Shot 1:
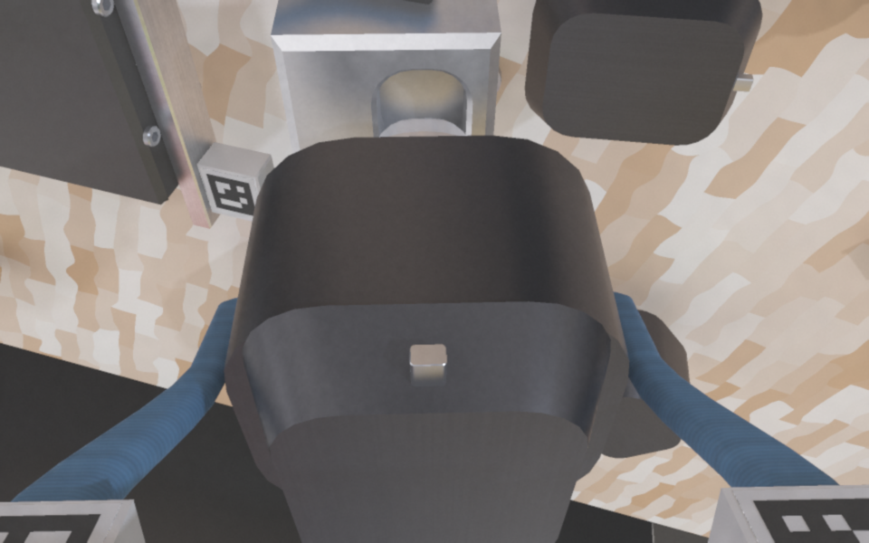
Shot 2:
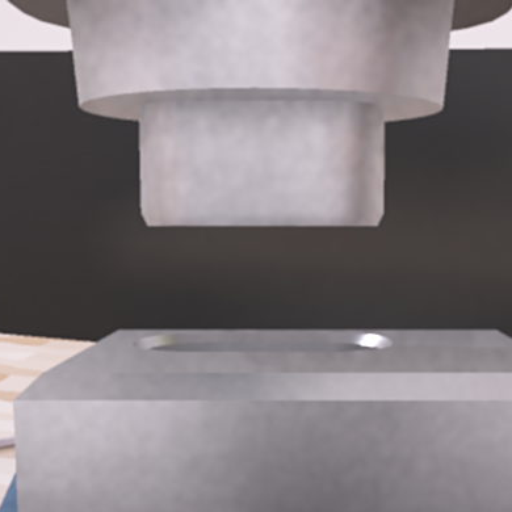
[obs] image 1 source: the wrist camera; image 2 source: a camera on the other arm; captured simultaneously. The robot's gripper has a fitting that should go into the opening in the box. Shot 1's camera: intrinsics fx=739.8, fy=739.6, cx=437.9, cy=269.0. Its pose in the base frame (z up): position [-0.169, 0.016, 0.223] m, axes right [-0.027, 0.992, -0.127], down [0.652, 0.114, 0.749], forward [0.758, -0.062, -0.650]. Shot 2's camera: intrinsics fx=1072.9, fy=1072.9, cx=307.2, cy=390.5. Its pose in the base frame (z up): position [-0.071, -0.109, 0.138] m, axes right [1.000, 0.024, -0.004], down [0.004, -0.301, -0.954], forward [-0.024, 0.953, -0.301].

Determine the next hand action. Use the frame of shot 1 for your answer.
It's lined up and straight, so slide it straight in.
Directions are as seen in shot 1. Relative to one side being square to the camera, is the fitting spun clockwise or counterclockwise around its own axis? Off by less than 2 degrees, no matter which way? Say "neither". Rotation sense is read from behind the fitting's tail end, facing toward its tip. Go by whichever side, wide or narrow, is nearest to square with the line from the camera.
neither
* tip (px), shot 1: (423, 169)
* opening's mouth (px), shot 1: (422, 128)
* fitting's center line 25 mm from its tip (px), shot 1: (425, 273)
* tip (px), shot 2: (263, 225)
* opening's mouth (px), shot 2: (263, 341)
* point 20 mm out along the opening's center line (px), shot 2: (262, 147)
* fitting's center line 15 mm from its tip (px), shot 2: (262, 76)
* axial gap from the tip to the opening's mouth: 12.1 mm
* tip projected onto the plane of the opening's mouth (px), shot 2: (263, 341)
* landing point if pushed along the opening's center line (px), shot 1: (422, 128)
